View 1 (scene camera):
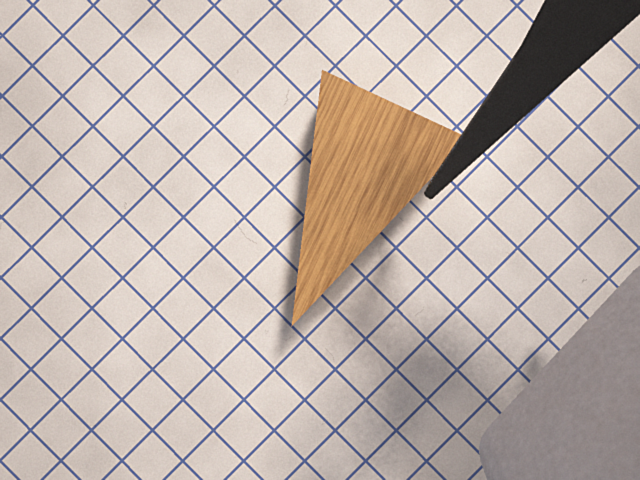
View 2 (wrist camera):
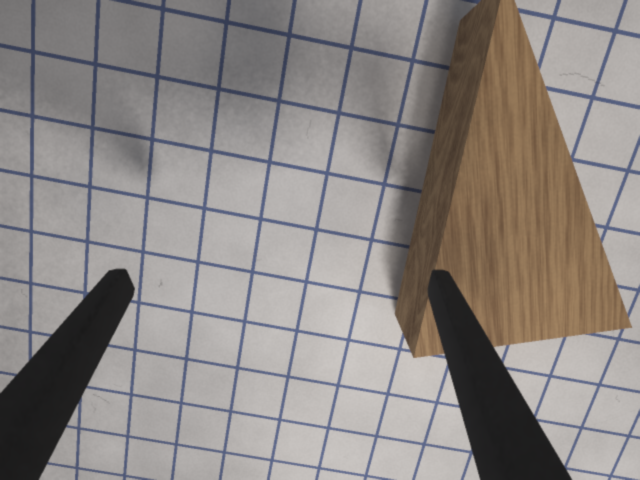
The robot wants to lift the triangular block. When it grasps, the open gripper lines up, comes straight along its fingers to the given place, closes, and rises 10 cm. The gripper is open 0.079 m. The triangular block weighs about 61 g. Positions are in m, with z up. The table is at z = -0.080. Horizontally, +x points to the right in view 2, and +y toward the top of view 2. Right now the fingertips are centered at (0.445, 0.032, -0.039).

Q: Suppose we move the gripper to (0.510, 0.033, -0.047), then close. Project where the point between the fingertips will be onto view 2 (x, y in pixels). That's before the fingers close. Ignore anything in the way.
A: (514, 267)

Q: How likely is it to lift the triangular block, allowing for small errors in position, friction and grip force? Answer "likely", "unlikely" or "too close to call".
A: unlikely
